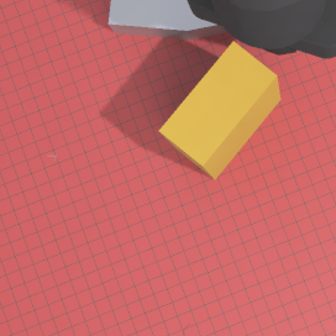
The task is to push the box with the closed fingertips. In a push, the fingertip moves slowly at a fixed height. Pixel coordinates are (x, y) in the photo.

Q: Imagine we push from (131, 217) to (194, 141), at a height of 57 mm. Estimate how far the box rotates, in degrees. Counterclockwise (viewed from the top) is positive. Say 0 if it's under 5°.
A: 0
